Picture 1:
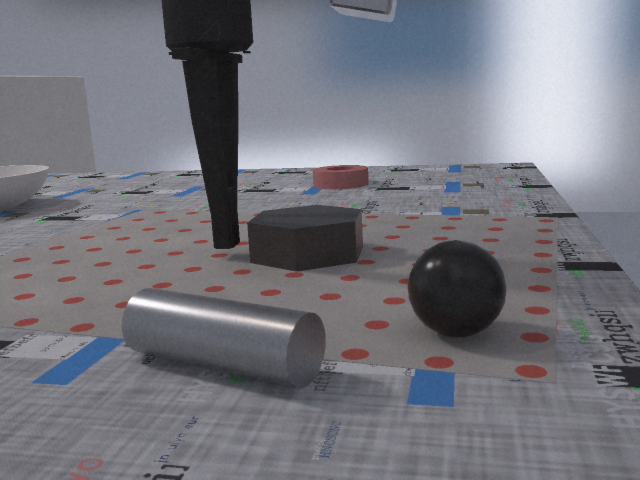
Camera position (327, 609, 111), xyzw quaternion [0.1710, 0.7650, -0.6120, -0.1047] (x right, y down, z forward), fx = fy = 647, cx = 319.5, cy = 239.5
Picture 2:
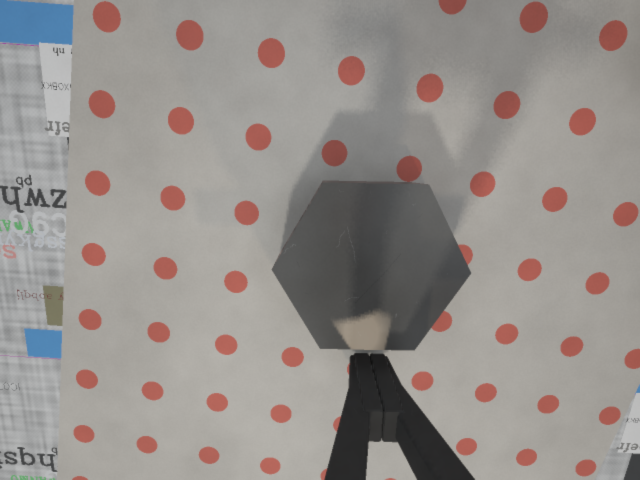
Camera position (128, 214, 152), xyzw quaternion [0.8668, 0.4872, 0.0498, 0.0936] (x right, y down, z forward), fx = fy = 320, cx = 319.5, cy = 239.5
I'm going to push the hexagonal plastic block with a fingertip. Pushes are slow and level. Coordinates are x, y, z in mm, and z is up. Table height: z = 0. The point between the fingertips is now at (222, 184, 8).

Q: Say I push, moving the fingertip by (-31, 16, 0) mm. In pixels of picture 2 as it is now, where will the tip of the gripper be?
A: (365, 301)

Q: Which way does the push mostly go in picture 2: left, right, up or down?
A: up

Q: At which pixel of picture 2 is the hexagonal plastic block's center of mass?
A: (366, 262)

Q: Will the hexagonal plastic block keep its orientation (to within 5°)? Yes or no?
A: Yes
